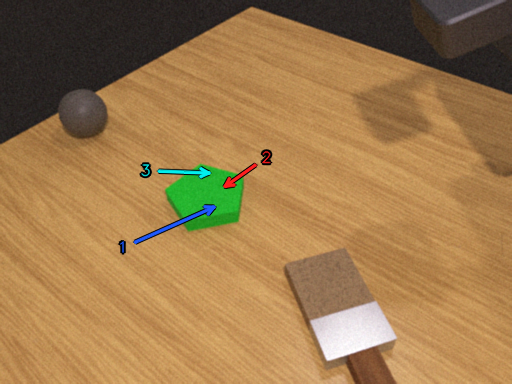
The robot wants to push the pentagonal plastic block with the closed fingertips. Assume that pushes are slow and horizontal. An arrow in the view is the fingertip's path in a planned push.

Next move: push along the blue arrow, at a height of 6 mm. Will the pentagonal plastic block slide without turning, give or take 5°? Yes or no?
No
